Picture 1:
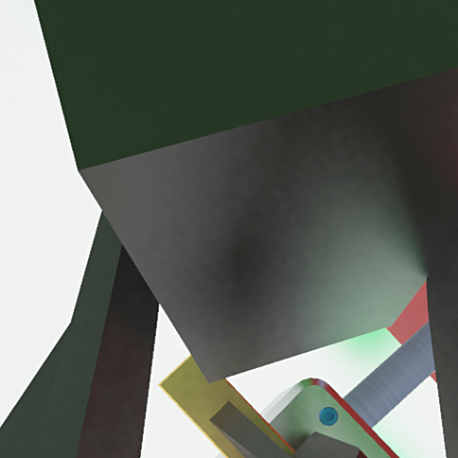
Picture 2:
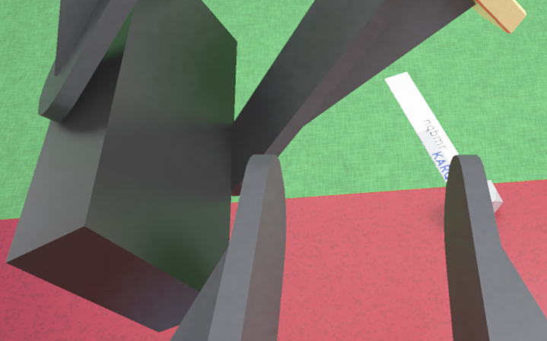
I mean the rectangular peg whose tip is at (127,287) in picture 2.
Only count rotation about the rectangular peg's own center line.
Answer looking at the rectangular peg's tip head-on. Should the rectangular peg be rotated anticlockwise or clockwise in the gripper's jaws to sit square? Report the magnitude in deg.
18 deg anticlockwise

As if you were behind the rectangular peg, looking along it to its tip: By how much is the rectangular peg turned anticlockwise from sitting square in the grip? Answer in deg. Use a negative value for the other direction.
18
